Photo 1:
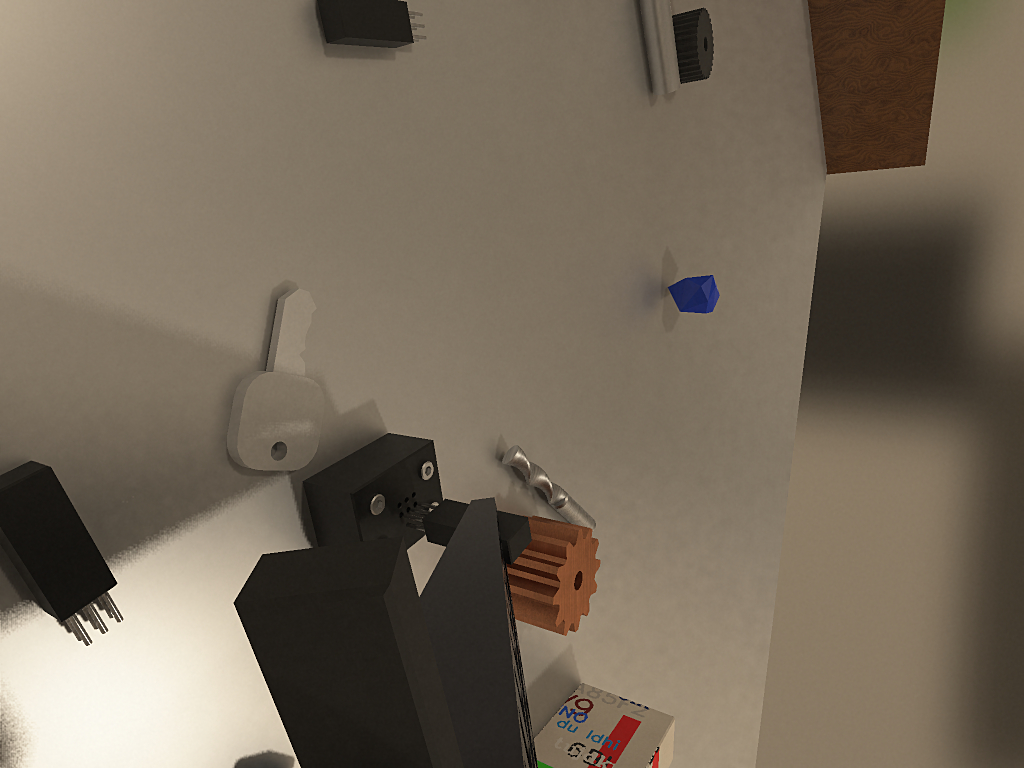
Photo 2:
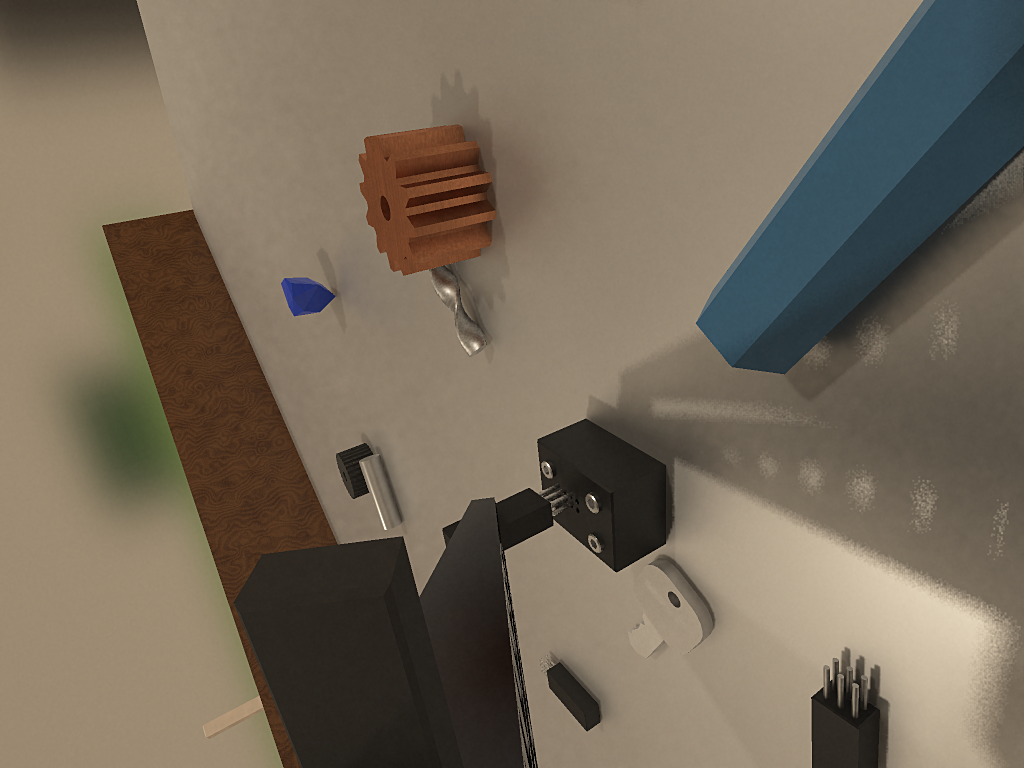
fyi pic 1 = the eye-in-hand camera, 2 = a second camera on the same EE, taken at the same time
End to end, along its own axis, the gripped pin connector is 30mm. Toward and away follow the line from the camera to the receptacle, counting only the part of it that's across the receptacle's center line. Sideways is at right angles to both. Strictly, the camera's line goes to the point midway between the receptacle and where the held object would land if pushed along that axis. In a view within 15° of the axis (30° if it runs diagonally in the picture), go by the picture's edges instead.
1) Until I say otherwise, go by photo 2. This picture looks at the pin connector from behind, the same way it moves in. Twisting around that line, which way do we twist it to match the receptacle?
Clockwise.
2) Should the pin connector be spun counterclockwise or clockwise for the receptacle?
Clockwise
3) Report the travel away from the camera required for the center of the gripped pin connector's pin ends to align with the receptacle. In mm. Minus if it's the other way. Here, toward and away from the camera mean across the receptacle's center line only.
1.4
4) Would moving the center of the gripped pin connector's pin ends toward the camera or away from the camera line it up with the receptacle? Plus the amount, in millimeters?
1.4 mm away
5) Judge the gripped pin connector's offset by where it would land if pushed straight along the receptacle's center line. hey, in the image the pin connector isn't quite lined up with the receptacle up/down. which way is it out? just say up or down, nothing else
up
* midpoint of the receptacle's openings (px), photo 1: (407, 504)
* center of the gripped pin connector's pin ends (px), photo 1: (413, 514)
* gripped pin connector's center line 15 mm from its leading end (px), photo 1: (464, 526)
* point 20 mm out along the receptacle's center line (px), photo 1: (477, 521)
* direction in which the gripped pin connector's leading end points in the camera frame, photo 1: [-0.85, -0.08, 0.53]
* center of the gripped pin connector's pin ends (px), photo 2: (566, 494)
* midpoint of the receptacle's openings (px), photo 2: (570, 500)
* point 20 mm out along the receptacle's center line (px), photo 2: (498, 536)
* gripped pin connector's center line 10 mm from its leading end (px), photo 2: (530, 511)
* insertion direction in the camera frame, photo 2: [0.84, -0.31, 0.44]
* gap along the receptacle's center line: 1.0 mm
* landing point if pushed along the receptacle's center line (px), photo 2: (569, 492)
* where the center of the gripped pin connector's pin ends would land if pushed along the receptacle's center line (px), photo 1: (409, 513)
